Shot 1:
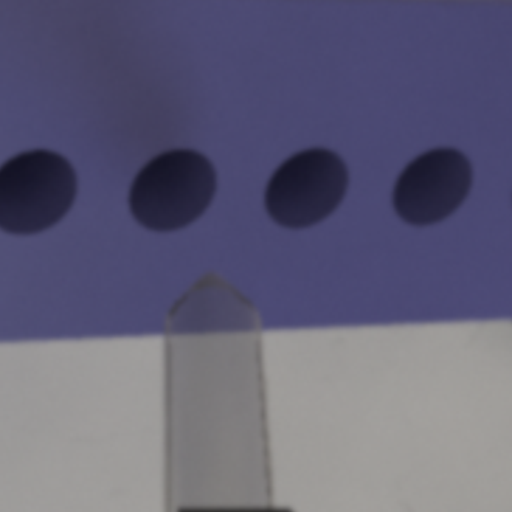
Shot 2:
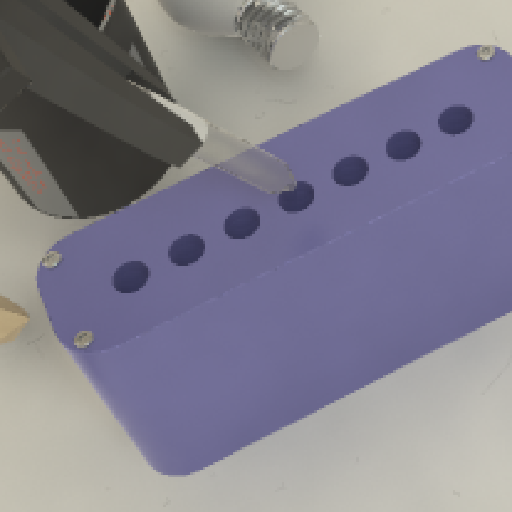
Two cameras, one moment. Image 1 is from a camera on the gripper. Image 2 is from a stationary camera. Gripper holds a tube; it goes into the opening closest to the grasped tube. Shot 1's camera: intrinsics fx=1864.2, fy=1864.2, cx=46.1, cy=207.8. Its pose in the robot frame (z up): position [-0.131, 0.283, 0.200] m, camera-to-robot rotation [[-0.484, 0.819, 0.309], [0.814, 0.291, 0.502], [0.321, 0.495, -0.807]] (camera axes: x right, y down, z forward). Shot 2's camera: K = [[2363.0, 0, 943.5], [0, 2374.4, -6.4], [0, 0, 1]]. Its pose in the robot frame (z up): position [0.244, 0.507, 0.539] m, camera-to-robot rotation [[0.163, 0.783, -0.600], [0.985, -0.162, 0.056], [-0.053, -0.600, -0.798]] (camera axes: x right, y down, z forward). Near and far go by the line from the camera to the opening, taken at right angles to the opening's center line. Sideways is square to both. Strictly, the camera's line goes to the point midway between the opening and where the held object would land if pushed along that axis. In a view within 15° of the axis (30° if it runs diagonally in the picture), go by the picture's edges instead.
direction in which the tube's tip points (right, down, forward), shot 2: [0.35, 0.37, 0.86]
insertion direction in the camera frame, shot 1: [-0.32, -0.49, 0.81]
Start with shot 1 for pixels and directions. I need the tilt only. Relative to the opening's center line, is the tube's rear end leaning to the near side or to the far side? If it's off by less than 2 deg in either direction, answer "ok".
near side
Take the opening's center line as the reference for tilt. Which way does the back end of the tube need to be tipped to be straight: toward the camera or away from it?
The back end needs to be tipped away from the camera.
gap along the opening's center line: 10 mm
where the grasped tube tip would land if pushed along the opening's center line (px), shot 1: (170, 226)
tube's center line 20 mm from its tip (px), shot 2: (242, 160)
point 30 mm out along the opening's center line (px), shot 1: (316, 376)
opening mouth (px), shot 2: (296, 196)
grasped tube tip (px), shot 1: (211, 281)
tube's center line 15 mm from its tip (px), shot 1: (214, 379)
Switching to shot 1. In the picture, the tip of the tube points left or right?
right
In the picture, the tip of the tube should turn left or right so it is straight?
left
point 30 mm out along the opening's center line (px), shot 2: (261, 127)
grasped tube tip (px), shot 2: (293, 186)
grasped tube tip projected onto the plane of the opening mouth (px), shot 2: (304, 207)
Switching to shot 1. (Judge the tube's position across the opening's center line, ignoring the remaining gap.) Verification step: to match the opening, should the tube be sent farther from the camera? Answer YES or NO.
NO
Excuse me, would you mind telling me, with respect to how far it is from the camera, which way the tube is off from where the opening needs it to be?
Too far from the camera
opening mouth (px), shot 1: (173, 190)
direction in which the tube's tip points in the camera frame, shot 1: [0.06, -0.51, 0.86]
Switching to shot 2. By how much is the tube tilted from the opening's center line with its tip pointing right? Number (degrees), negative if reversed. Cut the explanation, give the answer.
22
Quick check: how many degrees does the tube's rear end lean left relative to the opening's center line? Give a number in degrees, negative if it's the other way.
22
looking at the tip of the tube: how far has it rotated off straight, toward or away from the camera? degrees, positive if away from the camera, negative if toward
+3°
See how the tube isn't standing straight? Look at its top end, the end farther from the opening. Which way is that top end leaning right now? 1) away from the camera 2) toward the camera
2
